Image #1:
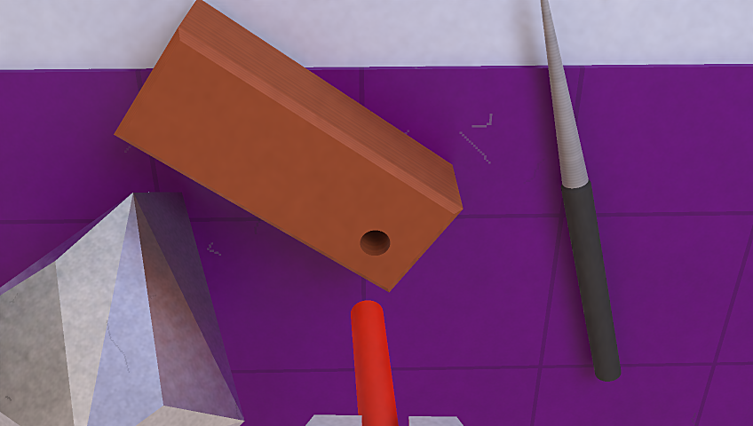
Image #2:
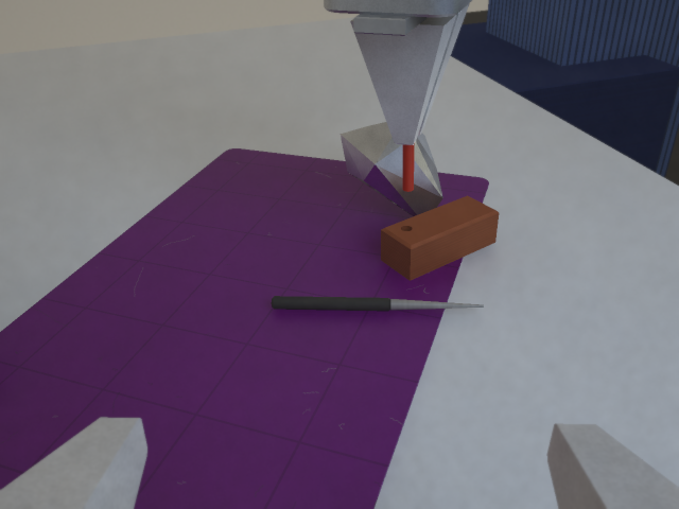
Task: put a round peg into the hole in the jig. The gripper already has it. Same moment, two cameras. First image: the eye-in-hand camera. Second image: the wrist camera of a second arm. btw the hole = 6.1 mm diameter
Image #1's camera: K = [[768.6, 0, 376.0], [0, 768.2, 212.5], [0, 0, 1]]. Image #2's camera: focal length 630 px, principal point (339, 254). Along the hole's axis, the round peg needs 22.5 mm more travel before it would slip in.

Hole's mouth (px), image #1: (375, 243)
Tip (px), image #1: (366, 313)
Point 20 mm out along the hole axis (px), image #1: (377, 303)
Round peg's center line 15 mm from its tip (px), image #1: (373, 371)
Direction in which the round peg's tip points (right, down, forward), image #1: [-0.08, -0.51, 0.86]
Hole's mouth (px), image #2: (406, 228)
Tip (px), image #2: (408, 188)
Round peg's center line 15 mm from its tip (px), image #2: (408, 162)
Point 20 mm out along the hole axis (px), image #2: (407, 195)
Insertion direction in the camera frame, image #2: [0.03, 0.84, 0.54]
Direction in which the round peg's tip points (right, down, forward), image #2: [0.05, 0.81, 0.58]
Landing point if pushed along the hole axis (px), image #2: (406, 226)
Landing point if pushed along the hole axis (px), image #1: (365, 244)
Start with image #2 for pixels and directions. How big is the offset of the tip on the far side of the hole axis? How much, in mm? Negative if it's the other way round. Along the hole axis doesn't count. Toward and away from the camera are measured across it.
2
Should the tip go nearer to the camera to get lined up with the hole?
Yes
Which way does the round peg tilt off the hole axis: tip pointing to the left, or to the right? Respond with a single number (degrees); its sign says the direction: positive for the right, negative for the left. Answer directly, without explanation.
1
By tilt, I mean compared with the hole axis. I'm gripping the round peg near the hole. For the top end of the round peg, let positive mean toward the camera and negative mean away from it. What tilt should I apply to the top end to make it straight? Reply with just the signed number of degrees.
-3
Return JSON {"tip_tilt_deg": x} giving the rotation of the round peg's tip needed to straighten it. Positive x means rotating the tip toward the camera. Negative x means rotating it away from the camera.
{"tip_tilt_deg": 3}
